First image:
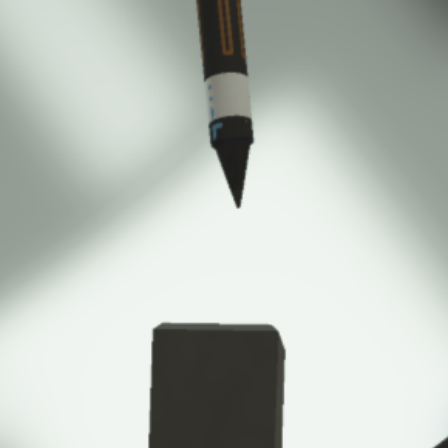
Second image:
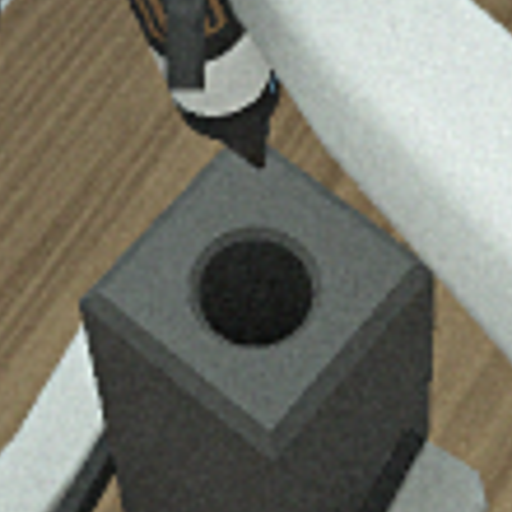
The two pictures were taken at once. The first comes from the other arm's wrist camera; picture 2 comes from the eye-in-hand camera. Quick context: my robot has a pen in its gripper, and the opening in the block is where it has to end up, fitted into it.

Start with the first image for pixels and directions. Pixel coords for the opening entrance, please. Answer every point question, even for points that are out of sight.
[226, 331]
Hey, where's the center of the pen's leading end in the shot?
[238, 207]
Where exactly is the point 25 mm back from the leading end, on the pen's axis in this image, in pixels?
[222, 46]
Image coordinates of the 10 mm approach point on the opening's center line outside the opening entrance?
[228, 270]
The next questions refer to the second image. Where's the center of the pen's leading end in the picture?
[260, 164]
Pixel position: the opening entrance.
[254, 288]
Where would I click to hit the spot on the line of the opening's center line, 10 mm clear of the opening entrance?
[249, 225]
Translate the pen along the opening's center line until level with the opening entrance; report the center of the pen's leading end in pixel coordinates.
[269, 297]
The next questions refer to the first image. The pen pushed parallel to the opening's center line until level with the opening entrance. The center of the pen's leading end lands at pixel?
[234, 332]
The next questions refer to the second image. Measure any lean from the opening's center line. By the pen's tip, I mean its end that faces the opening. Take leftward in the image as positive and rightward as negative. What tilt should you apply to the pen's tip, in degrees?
10°
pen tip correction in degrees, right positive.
-10
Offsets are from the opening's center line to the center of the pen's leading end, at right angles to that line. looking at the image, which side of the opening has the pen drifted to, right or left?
right
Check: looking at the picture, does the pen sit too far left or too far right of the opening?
Too far right
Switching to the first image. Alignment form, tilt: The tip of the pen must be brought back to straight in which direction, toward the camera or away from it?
The tip must be brought back 6° toward the camera.
